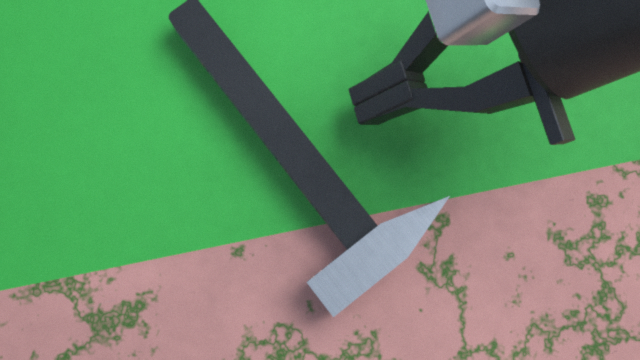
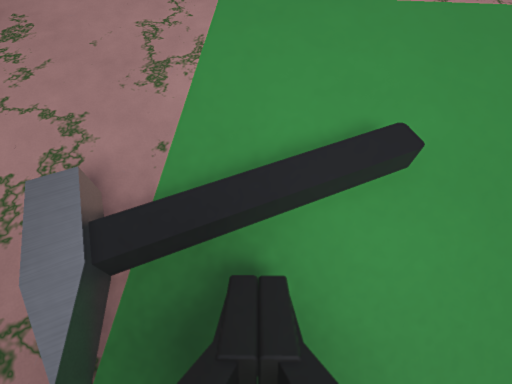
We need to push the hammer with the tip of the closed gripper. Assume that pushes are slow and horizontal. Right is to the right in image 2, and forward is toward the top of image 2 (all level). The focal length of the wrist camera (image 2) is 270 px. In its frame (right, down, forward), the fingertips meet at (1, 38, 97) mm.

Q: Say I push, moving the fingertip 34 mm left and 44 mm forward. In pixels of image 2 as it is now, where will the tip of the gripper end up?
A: (181, 193)

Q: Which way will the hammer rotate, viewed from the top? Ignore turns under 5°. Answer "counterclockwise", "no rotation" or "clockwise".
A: counterclockwise
